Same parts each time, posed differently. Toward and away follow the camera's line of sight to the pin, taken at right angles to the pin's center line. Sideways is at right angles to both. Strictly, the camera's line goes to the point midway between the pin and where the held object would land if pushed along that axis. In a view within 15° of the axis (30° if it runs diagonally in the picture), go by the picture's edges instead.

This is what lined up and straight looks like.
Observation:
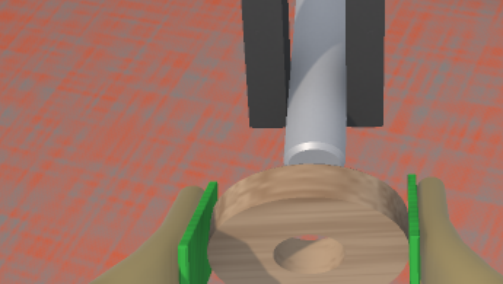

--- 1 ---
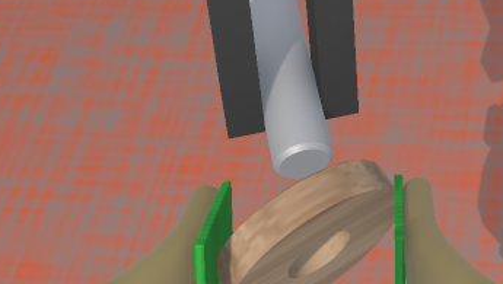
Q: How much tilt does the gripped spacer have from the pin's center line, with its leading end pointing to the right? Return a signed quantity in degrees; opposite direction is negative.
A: -18.9
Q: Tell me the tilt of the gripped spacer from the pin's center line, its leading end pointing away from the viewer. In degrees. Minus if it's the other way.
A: -7.2
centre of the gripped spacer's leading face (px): [299, 223]
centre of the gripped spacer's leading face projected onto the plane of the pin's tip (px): [285, 159]

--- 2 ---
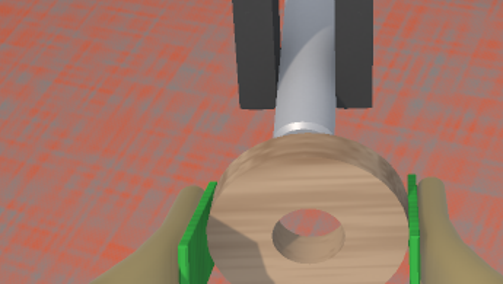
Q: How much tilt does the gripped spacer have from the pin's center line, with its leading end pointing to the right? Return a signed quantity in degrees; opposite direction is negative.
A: 2.2
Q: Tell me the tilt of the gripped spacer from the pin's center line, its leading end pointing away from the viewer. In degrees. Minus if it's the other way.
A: 15.1
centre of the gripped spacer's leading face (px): [311, 210]
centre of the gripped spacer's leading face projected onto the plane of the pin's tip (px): [315, 143]

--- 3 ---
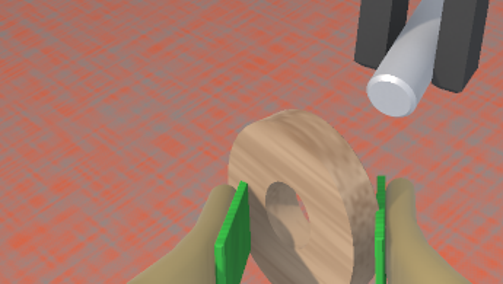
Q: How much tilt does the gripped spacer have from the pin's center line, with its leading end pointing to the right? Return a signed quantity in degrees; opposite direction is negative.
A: 27.3
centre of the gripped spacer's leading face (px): [317, 200]
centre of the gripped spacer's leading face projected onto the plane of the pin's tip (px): [397, 71]

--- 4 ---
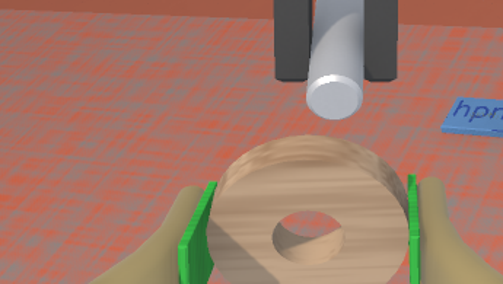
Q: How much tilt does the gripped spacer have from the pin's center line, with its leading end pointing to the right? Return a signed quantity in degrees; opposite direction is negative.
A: 0.8
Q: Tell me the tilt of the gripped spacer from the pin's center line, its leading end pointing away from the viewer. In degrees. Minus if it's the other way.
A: 0.2
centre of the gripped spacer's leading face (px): [311, 210]
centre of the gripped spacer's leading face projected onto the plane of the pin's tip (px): [320, 104]

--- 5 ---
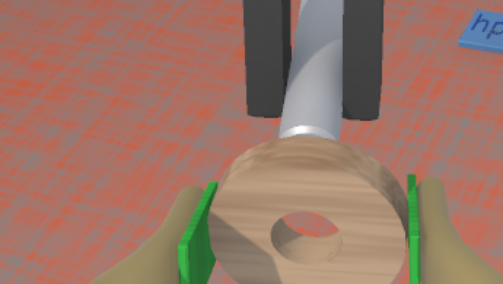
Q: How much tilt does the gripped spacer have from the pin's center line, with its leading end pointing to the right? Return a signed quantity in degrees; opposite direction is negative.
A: 5.8
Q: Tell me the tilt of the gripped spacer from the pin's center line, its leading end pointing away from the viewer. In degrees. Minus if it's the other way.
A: 7.4
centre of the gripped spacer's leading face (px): [313, 211]
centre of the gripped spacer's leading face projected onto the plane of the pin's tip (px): [321, 150]

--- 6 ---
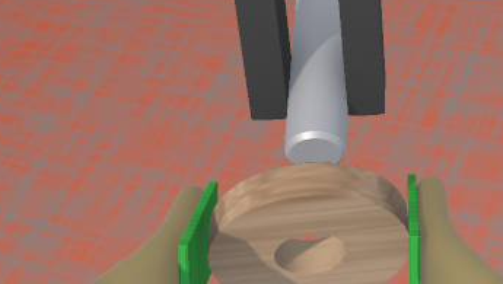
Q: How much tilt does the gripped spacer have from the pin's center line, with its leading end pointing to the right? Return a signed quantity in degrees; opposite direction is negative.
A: -3.8
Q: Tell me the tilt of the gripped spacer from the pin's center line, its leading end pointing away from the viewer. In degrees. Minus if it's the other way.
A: 0.7
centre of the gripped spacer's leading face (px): [310, 220]
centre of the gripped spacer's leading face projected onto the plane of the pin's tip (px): [313, 160]

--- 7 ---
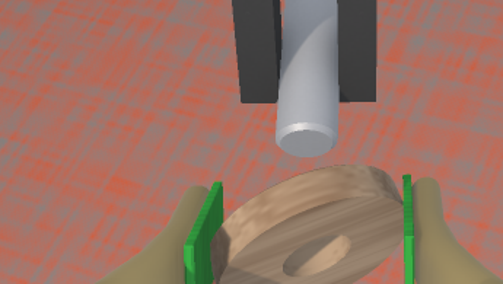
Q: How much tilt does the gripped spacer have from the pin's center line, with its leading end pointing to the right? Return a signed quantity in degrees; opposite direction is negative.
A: -20.8
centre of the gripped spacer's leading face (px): [304, 223]
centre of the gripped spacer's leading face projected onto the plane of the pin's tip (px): [308, 152]
